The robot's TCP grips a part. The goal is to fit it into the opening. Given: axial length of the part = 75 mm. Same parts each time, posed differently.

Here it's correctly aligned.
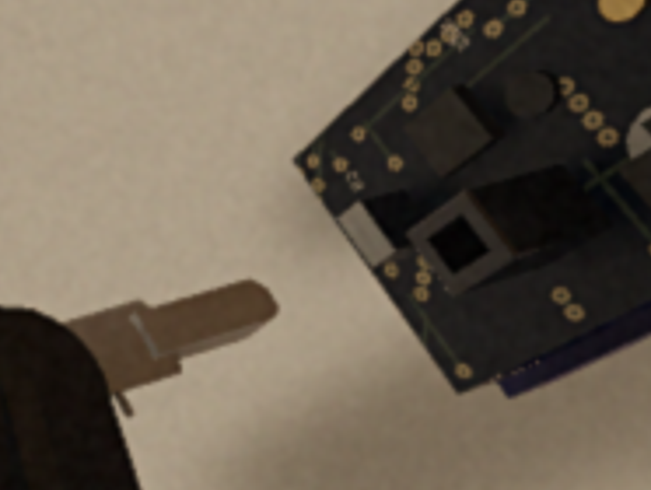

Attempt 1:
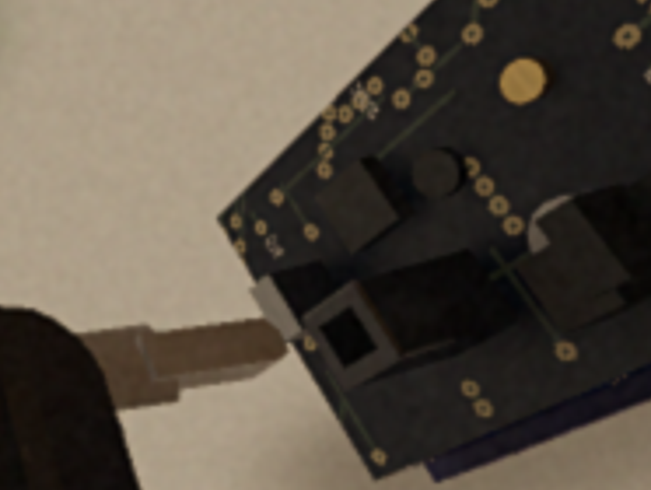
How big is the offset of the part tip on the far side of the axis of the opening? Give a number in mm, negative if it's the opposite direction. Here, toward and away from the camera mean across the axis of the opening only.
1.3
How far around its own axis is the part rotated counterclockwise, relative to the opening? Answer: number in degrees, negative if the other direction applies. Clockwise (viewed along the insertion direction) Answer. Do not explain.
1
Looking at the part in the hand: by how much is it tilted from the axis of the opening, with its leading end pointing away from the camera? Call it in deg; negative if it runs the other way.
2
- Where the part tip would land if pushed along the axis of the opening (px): (333, 328)

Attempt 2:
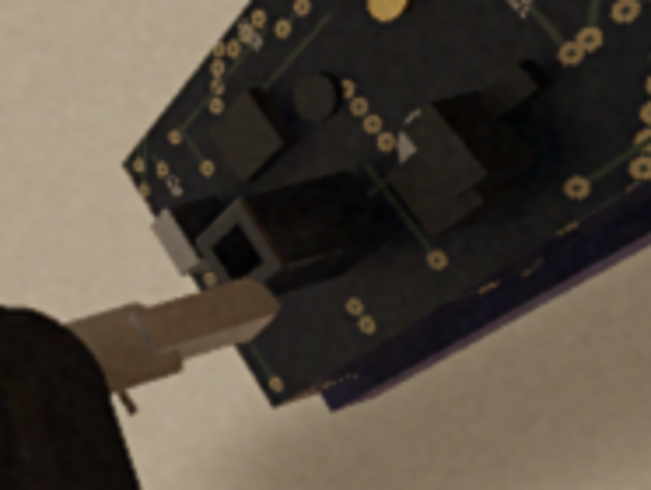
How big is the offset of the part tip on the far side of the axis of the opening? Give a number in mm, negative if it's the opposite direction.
-2.0
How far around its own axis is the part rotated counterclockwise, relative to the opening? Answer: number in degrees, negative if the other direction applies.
6
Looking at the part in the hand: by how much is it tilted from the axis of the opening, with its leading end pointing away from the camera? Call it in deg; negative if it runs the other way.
0
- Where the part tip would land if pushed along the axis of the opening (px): (267, 303)

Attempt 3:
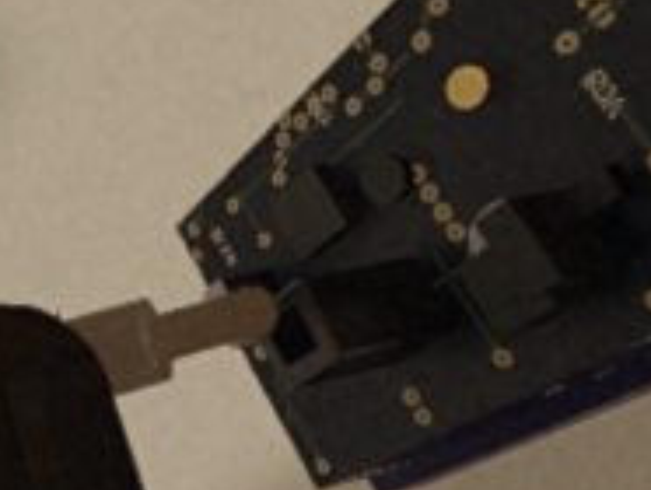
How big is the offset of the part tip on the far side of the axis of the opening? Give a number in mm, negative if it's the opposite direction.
1.1
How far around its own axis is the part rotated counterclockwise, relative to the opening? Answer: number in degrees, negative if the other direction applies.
-19
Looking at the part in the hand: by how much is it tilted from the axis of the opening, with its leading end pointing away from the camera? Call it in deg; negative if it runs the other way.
2
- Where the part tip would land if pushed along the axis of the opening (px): (274, 305)
